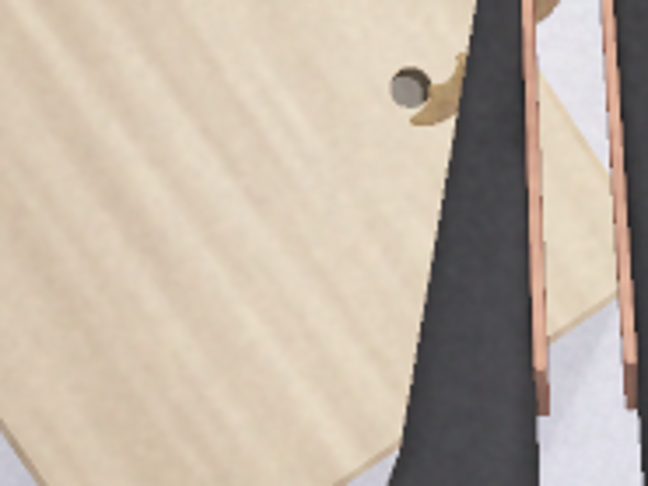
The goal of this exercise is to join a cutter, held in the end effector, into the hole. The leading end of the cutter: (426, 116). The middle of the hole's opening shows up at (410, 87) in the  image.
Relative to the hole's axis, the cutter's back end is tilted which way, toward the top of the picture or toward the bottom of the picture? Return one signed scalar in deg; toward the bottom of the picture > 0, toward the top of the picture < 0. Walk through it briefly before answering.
Leading end at (426, 116)
10 mm back along its center line: (461, 79)
If it were straight, that would be at (433, 111)
The difference has a component of 33.2 px toward the top of the picture
At about 12.49 px/mm, that's 33.2 / 12.49 = 2.7 mm
Its back end leans asin(2.7 / 10) = 16° that way, so its leading end points toward the bottom of the picture
Final answer: -16
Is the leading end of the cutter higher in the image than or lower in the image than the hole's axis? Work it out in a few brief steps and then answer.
Leading end at (426, 116), hole at (410, 87)
Gap along the axis ≈ 20.7 mm
Pushed straight in, it lands at (414, 124)
Its miss has a component of 37.2 px toward the bottom of the picture
Scale that way ≈ 10.6 px/mm
Offset = 37.2 / 10.6 = 3.5 mm
Final answer: lower
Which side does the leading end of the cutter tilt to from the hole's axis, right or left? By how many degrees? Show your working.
Leading end at (426, 116)
10 mm back along its center line: (461, 79)
If it were straight, that would be at (433, 111)
The difference has a component of 27.2 px right
At about 12.68 px/mm, that's 27.2 / 12.68 = 2.1 mm
Its back end leans asin(2.1 / 10) = 12° that way, so its leading end points left
Final answer: left, 12°
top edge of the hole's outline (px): (410, 67)
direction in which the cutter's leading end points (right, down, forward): [-0.43, 0.32, 0.84]
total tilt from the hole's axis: 20°
